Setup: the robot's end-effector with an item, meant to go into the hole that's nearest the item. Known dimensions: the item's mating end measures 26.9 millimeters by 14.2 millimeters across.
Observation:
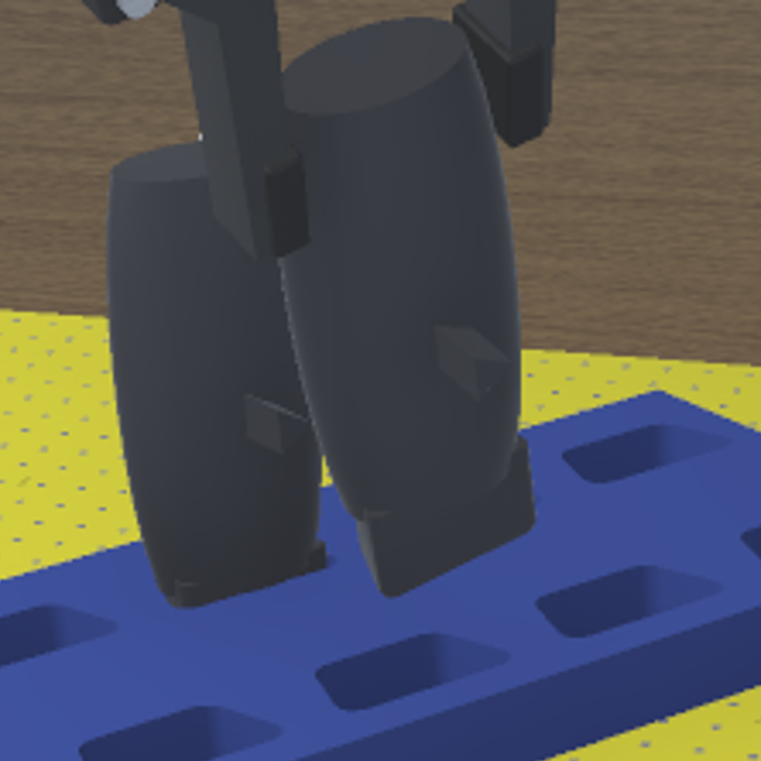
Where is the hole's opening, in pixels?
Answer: [404, 667]

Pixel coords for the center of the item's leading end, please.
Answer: [439, 542]

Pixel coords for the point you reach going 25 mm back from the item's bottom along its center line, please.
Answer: [418, 400]

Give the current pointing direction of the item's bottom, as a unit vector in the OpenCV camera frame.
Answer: [0.11, 0.63, 0.76]

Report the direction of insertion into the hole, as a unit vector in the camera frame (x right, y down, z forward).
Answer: [0.06, 0.83, 0.56]

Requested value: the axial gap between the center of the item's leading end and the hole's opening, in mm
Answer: 18

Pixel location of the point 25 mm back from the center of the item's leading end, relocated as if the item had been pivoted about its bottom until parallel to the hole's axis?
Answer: [428, 376]

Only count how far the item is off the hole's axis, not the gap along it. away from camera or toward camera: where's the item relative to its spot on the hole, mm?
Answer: away from camera, 4 mm

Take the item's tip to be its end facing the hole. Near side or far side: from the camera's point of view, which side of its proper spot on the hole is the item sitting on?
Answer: Far side

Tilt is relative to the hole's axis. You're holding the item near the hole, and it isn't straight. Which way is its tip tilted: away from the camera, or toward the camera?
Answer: away

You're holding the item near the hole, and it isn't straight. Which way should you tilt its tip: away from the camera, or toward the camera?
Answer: toward

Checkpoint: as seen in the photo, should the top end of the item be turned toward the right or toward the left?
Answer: right

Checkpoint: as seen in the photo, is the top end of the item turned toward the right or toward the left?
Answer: left

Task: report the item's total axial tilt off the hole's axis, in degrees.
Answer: 17
